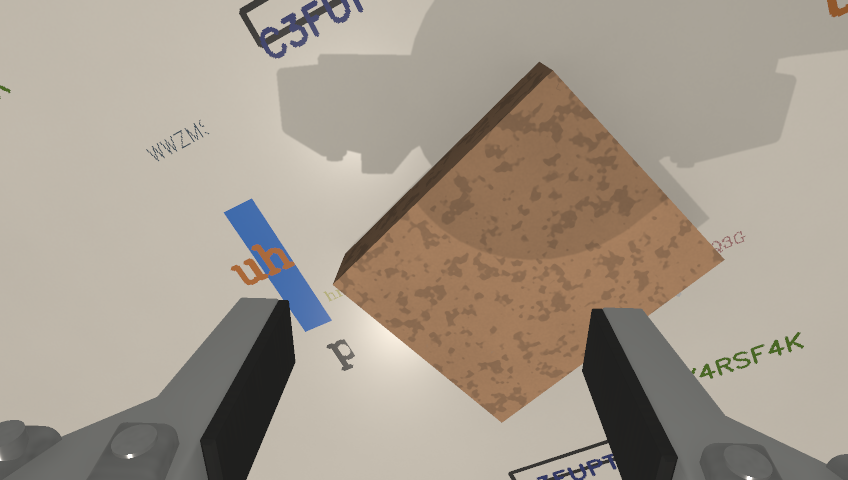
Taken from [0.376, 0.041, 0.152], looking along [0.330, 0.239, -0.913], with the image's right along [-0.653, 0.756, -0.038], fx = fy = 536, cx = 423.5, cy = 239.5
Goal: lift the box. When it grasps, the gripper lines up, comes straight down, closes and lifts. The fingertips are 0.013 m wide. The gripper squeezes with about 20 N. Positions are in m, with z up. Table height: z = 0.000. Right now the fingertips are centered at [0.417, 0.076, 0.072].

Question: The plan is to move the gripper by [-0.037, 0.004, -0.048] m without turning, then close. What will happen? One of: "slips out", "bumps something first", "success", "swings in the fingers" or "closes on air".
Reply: closes on air

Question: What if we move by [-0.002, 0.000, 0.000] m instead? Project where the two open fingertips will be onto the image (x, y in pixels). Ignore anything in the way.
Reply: [298, 325] and [593, 333]

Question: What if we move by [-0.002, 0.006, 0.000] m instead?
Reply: [326, 345] and [617, 353]

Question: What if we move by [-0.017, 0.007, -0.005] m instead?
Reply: [387, 280] and [679, 288]
